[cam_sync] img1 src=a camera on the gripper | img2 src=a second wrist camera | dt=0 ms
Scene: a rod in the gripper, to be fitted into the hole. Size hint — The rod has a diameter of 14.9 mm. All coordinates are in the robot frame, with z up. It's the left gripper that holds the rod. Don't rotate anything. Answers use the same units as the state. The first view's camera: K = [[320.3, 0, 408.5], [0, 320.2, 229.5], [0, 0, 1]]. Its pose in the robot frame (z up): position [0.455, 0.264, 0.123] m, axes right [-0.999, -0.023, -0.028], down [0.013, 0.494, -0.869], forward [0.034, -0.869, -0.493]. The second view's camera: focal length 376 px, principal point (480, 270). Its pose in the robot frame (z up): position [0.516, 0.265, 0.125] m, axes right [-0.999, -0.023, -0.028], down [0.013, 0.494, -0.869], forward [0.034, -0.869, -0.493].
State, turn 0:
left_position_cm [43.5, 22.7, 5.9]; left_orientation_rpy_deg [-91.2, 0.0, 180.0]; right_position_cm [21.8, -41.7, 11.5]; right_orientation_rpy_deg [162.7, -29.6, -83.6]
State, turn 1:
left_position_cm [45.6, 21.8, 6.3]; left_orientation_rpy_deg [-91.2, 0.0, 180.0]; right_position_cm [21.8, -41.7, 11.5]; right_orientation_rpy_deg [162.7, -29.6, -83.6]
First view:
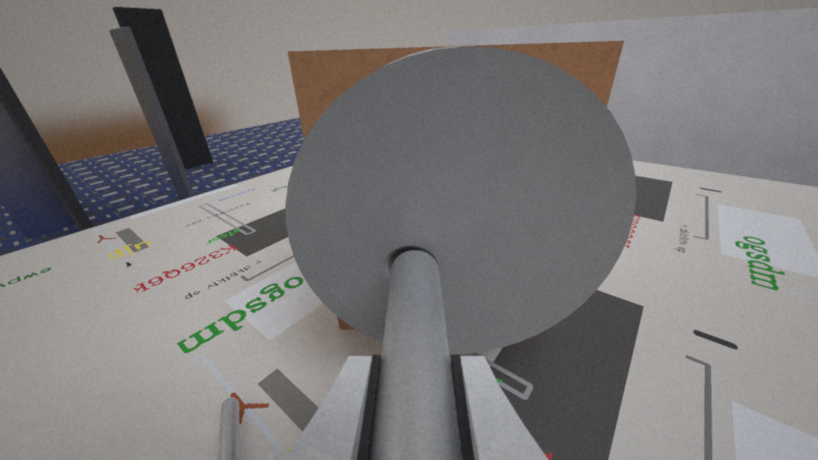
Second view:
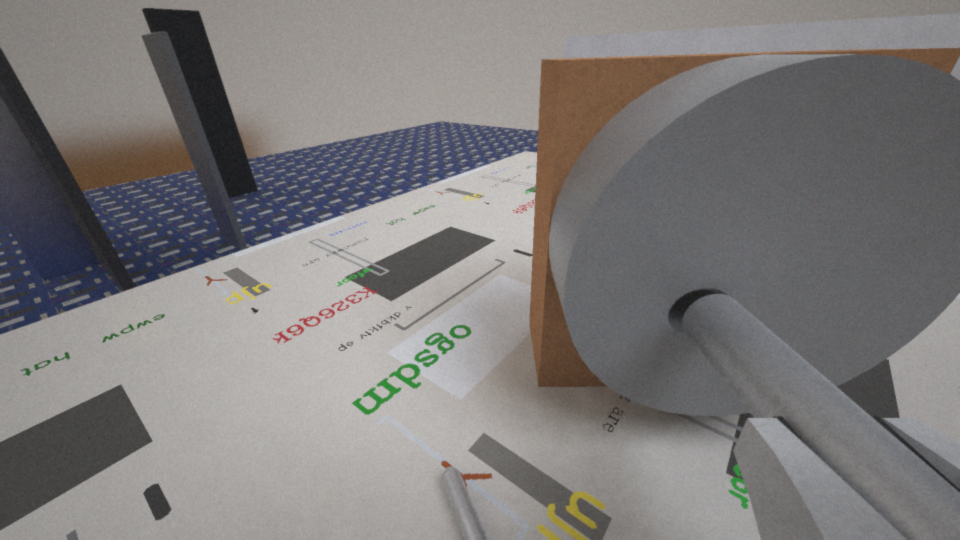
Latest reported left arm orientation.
[-91.2, 0.0, 180.0]
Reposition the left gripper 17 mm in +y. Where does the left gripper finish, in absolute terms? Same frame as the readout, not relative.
[45.6, 23.5, 6.3]
